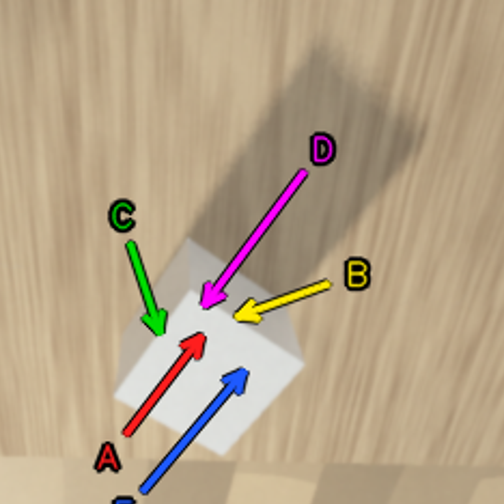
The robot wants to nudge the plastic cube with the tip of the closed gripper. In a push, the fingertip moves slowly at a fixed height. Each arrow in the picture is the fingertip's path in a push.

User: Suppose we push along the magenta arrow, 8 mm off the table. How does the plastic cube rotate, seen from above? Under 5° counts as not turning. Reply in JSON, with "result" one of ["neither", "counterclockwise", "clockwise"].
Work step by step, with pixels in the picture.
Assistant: The push goes from (303, 172) to (205, 304).
In the picture, it goes mostly down.
The center of mass is at (205, 347). Projected to the push's height, it's at (203, 329).
The push's line passes left of the center of mass.
Pushing down, left of the center of mass, turns it counterclockwise.
Answer: {"result": "counterclockwise"}
